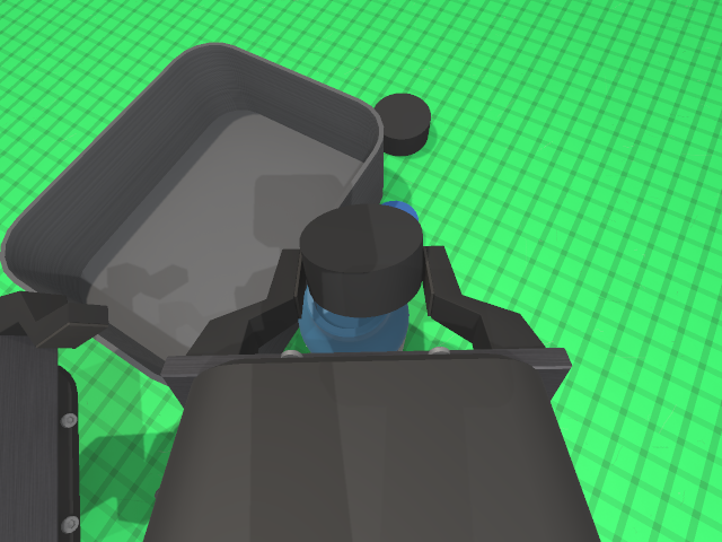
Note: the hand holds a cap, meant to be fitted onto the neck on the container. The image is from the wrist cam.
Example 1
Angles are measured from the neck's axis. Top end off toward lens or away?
away
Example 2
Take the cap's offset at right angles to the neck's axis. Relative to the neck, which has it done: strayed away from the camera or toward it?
toward
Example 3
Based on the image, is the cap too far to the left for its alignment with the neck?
No
